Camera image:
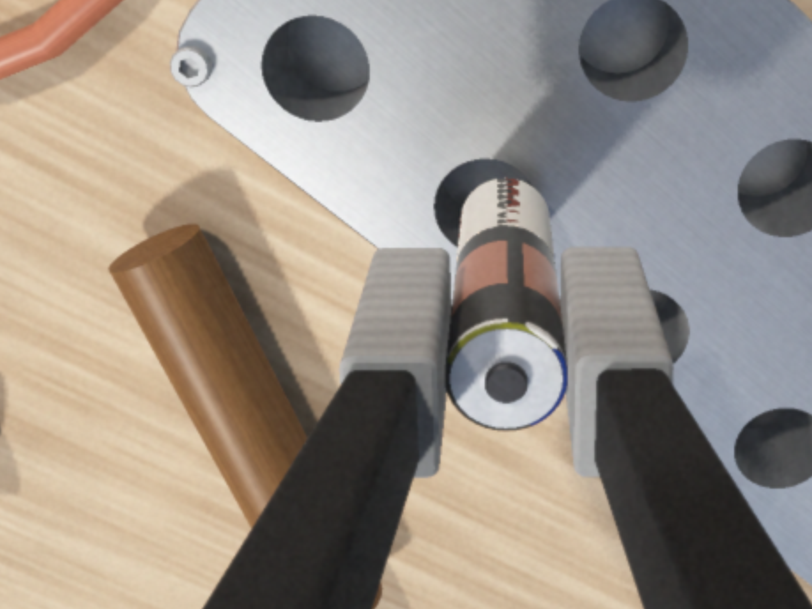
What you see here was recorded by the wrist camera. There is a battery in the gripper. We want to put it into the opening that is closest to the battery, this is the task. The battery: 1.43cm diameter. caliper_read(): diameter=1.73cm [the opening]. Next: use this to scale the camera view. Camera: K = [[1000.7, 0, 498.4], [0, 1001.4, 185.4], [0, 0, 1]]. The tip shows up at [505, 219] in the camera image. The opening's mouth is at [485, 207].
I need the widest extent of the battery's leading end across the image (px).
88 px
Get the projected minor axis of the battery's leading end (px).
82 px
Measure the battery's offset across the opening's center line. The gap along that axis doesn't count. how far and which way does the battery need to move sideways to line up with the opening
3.3 mm left
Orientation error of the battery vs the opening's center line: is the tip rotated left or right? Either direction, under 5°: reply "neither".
neither
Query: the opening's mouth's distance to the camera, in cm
16.7 cm
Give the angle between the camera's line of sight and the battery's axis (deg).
21.6°
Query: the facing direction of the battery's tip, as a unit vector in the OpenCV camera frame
[0.00, -0.34, 0.94]
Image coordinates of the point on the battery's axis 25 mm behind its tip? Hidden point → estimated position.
[505, 285]
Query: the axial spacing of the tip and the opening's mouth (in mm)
5.1 mm
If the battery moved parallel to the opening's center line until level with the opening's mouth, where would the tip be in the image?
[505, 207]
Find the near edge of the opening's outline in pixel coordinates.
[486, 158]
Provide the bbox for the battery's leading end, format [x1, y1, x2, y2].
[461, 177, 549, 259]
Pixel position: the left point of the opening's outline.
[433, 206]
